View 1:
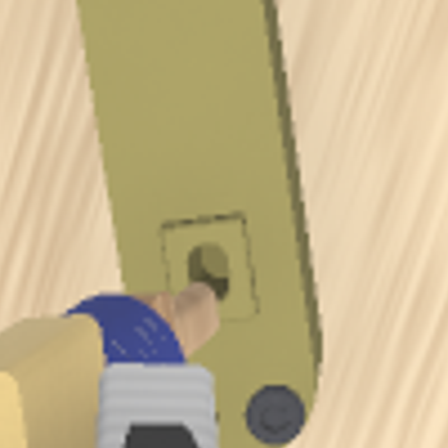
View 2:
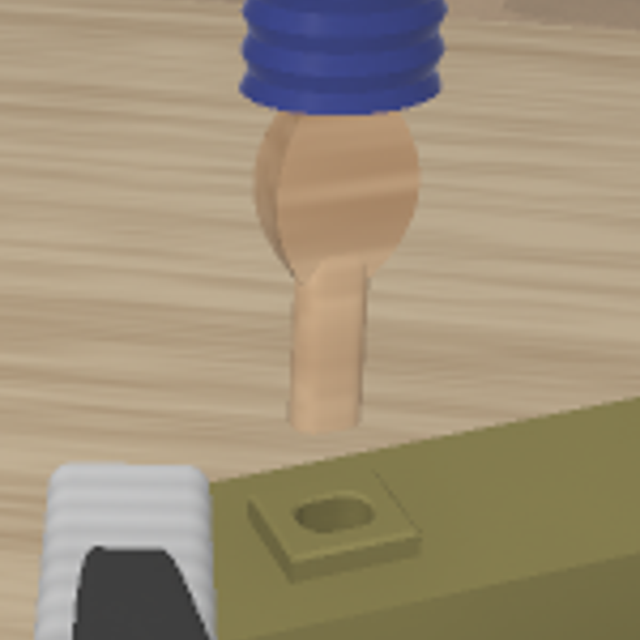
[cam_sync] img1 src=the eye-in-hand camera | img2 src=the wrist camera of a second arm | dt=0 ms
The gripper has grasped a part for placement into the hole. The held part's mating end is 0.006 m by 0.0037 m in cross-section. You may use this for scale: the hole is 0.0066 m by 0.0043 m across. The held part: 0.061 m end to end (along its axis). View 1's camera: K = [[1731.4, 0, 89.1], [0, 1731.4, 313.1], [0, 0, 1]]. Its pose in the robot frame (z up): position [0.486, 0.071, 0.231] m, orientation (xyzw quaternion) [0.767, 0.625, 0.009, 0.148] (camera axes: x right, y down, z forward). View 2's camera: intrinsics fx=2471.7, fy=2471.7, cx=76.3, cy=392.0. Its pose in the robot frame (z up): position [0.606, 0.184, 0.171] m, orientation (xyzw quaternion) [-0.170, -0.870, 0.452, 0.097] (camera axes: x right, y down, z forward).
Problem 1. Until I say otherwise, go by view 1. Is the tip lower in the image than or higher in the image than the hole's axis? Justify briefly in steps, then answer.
Tip at [201, 309], hole at [207, 273]
Gap along the axis ≈ 9.6 mm
Pushed straight in, it lands at [210, 289]
Its miss has a component of 15.4 px down in the image
Scale that way ≈ 8.86 px/mm
Offset = 15.4 / 8.86 = 1.7 mm
Answer: lower
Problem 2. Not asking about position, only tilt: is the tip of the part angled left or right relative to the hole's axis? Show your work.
Tip at [201, 309]
30 mm back along its center line: [113, 382]
If it were straight, that would be at [164, 389]
The difference has a component of 51.6 px left
At about 11.19 px/mm, that's 51.6 / 11.19 = 4.6 mm
Its tail end leans asin(4.6 / 30) = 9° that way, so its tip points right
Answer: right
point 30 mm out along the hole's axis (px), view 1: [173, 343]
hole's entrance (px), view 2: [335, 511]
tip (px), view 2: [324, 422]
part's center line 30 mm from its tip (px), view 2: [341, 66]
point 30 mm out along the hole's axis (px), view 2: [364, 199]
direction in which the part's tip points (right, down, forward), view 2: [0.00, 0.90, 0.44]
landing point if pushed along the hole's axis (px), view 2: [315, 516]
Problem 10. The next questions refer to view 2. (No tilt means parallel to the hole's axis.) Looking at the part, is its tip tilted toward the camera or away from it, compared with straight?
toward
